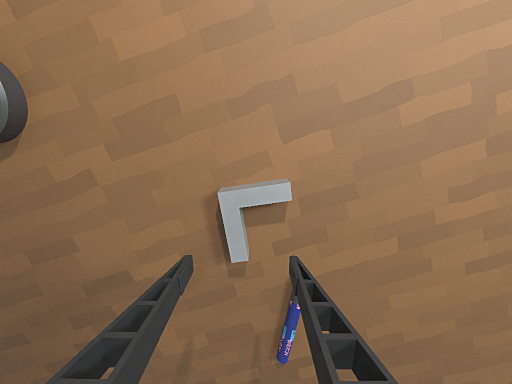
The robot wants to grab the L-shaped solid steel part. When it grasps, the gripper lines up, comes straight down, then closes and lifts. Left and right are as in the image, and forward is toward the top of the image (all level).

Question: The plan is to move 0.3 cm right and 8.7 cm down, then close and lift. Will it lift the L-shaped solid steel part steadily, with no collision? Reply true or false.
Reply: true

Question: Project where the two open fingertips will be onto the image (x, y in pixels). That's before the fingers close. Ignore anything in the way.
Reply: [219, 216] and [279, 217]

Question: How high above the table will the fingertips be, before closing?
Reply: 1.3 cm
